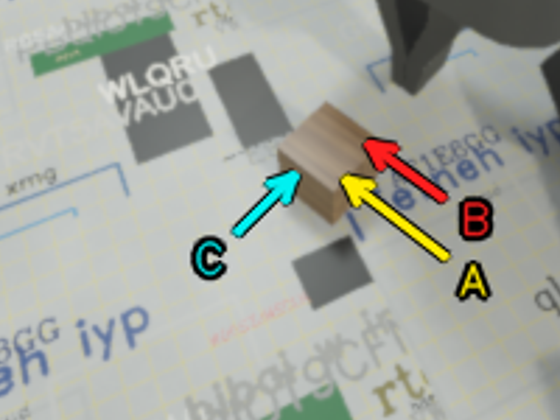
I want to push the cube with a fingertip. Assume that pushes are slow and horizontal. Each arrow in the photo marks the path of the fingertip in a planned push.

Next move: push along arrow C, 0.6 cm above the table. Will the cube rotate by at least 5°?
Yes
